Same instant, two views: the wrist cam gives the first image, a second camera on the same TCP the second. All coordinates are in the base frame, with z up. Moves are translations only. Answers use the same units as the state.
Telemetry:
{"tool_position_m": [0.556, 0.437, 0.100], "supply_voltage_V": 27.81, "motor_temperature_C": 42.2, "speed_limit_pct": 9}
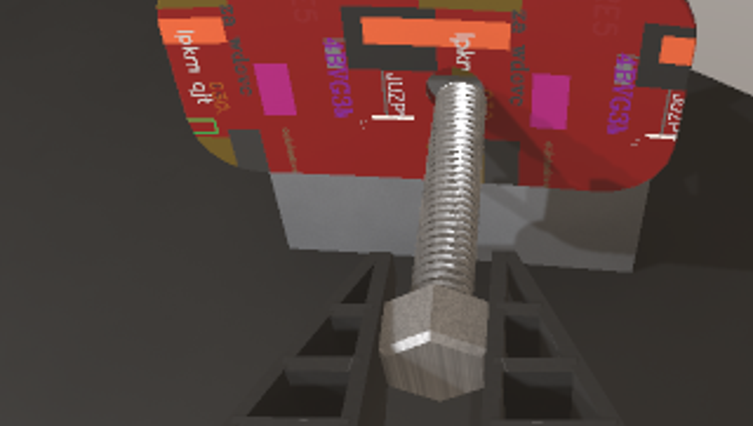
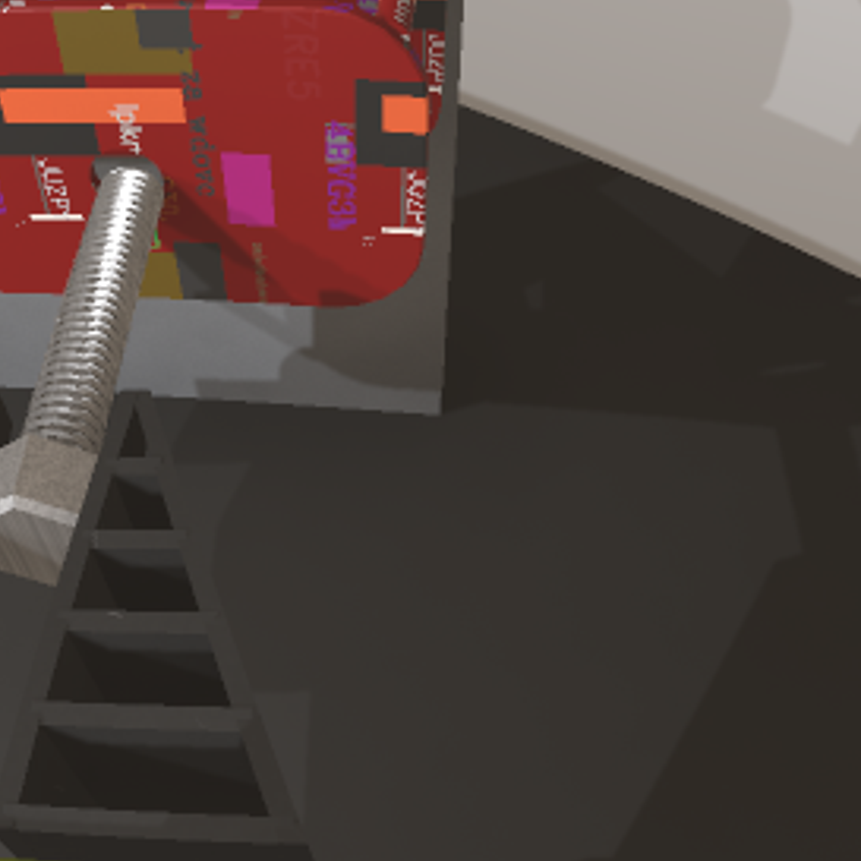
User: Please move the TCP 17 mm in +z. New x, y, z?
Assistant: [0.556, 0.437, 0.117]

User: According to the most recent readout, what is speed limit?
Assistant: 9%
